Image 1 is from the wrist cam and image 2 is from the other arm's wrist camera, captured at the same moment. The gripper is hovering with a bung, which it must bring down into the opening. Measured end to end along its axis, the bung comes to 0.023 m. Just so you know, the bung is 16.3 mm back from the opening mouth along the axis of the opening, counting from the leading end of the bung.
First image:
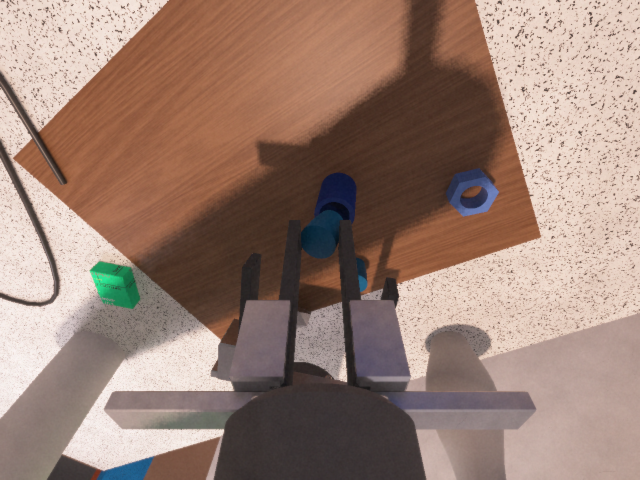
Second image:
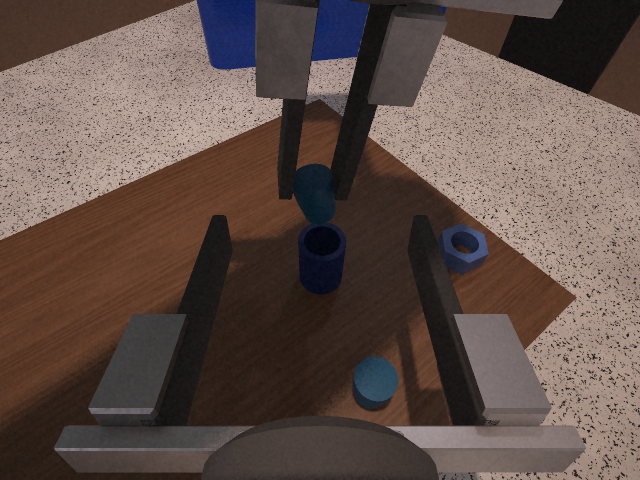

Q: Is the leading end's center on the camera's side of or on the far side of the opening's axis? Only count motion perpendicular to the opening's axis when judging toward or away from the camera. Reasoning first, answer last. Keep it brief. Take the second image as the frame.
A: The second image: leading end at (320, 212), opening at (322, 240)
The first image: leading end at (330, 222), opening at (334, 215)
Let g be the gap along the axis, d the offset away from the second image's camera, and s the offset to the right in the second image
s ≈ -1.5 mm
In the second image it looks 14.0 mm out along the axis: 0.59 g + 0.81 d + 0.01 s = 14.0
In the first image it looks 4.2 mm out along the axis: 0.53 g - 0.84 d + 0.03 s = 4.2
Solving: g = 16.4 mm, d = 5.3 mm
Answer: Far side

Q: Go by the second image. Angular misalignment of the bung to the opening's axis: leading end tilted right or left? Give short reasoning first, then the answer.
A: Leading end at (320, 212)
20 mm back along its center line: (311, 183)
If it were straight, that would be at (321, 184)
The difference has a component of 9.5 px left
At about 2.17 px/mm, that's 9.5 / 2.17 = 4.4 mm
Its tail end leans asin(4.4 / 20) = 13° that way, so its leading end points right
Answer: Right
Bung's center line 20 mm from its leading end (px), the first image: (319, 239)
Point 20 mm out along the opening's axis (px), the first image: (331, 233)
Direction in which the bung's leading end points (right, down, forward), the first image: [0.33, -0.50, 0.80]
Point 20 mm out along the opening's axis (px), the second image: (323, 216)
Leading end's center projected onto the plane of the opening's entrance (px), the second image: (319, 232)
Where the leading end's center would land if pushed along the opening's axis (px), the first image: (333, 207)

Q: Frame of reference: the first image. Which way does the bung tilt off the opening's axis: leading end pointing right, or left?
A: Right

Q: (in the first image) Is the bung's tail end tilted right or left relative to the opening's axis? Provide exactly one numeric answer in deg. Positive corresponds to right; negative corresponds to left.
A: -13

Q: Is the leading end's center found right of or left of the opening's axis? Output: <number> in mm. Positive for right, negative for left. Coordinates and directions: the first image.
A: -1.4

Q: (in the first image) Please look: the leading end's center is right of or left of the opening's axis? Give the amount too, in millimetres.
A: Left, 1.4 mm
